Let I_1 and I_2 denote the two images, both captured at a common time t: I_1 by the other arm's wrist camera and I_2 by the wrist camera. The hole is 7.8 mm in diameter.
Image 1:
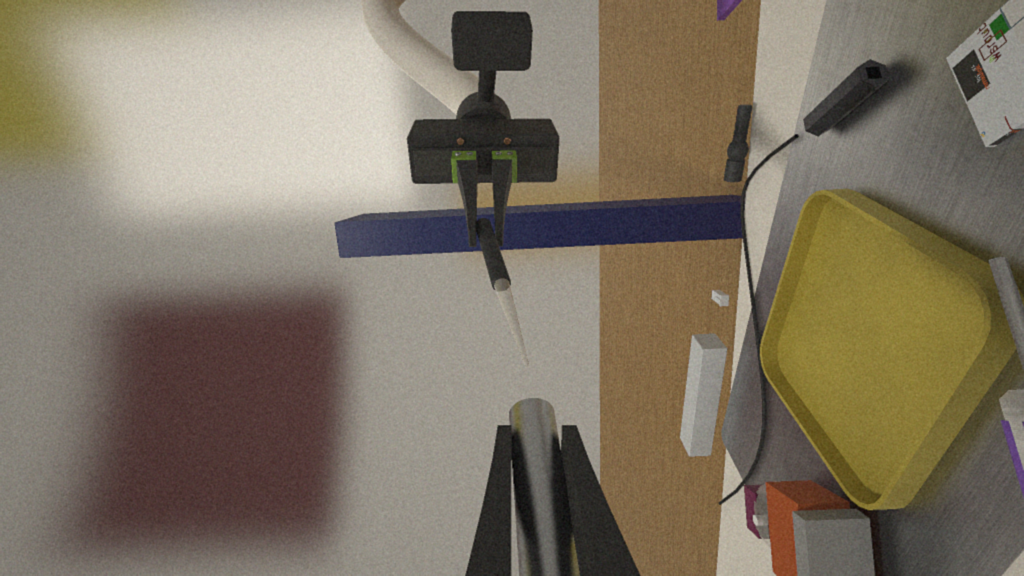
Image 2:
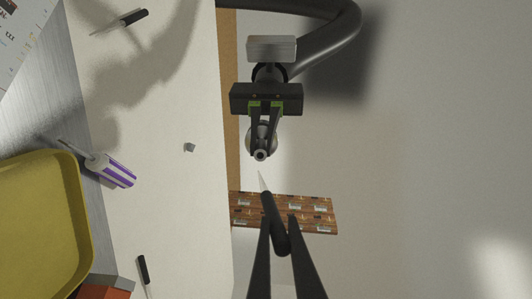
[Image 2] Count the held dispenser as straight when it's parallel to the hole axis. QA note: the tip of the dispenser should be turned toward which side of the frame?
Right
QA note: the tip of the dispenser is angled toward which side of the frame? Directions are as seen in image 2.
Left
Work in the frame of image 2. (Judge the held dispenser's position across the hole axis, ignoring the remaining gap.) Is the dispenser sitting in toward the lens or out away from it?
out
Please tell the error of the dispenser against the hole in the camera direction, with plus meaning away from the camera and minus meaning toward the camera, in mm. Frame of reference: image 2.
+7.3 mm
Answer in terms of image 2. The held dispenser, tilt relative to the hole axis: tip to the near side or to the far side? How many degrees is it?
1° to the far side
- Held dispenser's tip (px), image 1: (527, 367)
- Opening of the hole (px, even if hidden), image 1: (531, 412)
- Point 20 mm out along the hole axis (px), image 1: (526, 365)
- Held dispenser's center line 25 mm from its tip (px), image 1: (514, 323)
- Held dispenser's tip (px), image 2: (258, 170)
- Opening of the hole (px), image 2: (260, 155)
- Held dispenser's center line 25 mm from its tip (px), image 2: (261, 180)
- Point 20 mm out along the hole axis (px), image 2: (259, 161)
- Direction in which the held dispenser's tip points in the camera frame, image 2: [-0.14, -0.25, 0.96]
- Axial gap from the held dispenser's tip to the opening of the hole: 26.7 mm
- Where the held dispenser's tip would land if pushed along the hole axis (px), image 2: (258, 162)
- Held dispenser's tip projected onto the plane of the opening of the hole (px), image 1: (534, 427)
